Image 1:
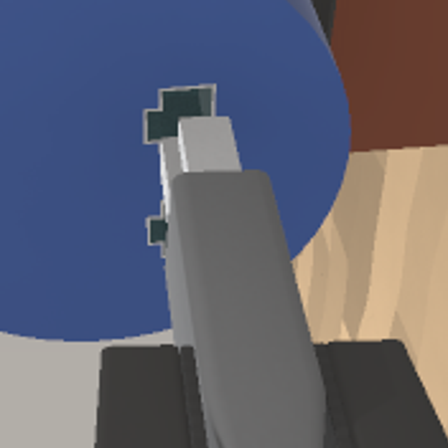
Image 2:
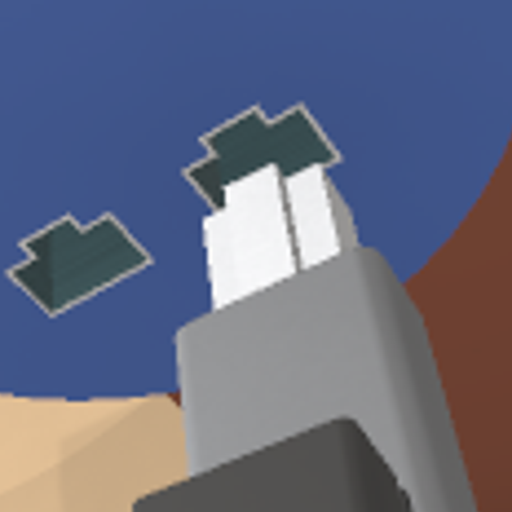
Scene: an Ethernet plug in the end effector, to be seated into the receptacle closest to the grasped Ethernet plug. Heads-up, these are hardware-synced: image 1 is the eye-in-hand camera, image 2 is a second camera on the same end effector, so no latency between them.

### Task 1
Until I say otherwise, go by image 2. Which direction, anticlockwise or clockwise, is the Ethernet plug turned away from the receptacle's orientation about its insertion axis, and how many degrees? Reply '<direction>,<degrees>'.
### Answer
clockwise,3
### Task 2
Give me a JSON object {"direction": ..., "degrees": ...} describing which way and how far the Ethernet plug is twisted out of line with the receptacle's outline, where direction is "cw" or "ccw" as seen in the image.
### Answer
{"direction": "cw", "degrees": 3}
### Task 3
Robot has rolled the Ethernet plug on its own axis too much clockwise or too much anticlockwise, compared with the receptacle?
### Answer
clockwise
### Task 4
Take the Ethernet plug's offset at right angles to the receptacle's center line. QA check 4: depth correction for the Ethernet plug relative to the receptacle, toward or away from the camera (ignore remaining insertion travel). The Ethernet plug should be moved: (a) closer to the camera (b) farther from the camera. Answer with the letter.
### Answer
a
